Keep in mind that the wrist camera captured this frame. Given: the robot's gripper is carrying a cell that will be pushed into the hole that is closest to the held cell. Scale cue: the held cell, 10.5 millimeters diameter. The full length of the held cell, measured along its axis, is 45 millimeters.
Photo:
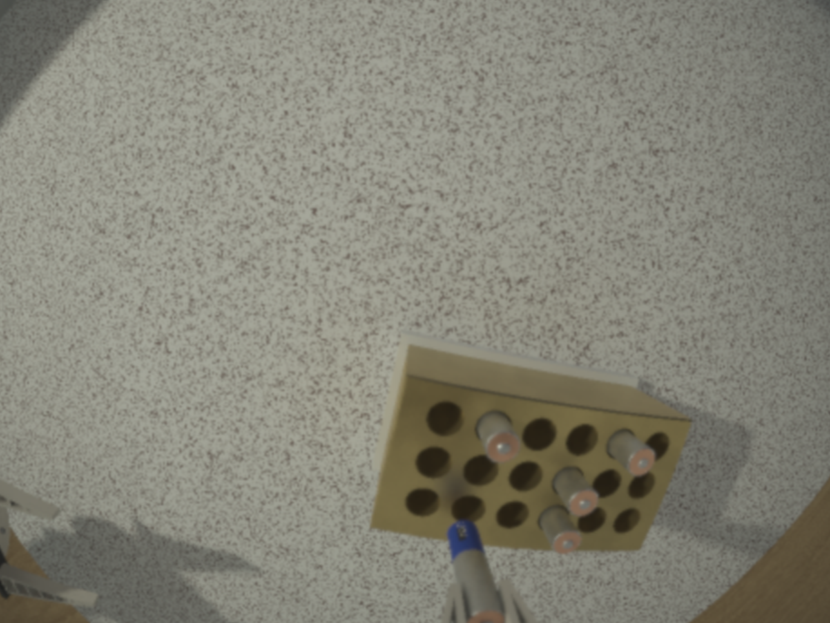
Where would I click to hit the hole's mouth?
(468, 509)
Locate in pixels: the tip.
(462, 532)
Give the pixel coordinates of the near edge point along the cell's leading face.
(460, 520)
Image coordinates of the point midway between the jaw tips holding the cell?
(478, 593)
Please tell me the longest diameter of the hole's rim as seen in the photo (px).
35 px
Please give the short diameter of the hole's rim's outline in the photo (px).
28 px
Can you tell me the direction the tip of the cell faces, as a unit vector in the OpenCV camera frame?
[-0.04, 0.01, 1.00]
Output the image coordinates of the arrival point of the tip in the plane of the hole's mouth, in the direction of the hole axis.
(459, 517)
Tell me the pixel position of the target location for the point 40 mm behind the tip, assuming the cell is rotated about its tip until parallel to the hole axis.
(476, 614)
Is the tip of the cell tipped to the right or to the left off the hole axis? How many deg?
left, 2.4 degrees
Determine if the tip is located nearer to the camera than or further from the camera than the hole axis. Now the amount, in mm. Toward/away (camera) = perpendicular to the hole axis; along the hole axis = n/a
further, 2.7 mm
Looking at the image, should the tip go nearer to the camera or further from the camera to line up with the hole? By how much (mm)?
nearer, 2.7 mm
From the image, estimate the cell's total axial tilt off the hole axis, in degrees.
2.4 degrees
